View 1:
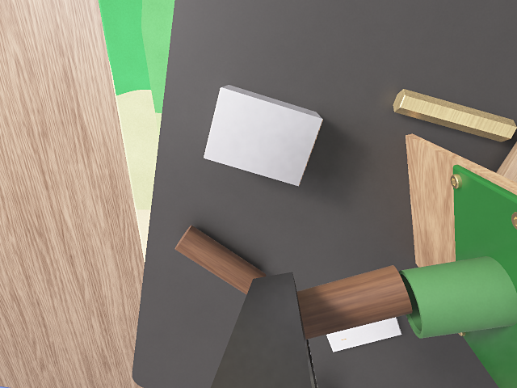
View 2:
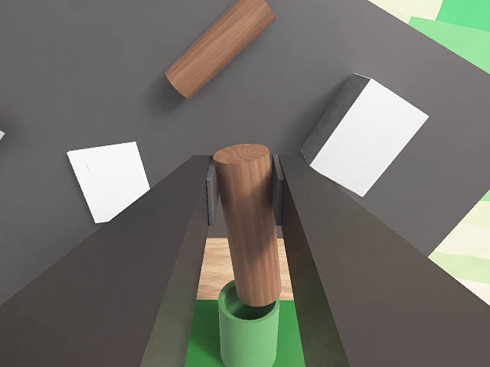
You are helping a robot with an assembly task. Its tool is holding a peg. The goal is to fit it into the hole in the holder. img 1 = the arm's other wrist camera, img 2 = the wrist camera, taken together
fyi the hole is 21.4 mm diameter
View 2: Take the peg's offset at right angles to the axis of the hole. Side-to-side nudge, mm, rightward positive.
-4.4 mm

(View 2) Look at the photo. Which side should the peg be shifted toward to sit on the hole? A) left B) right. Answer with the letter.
A

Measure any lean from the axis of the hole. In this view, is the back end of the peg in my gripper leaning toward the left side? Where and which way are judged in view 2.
Yes

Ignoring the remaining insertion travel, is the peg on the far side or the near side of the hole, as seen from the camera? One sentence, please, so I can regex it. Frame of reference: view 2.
It is on the far side.

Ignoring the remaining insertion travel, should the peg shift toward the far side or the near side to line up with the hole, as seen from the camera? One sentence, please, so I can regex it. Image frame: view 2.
It should shift toward the near side.

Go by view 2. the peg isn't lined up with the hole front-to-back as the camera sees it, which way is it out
back, away from the camera
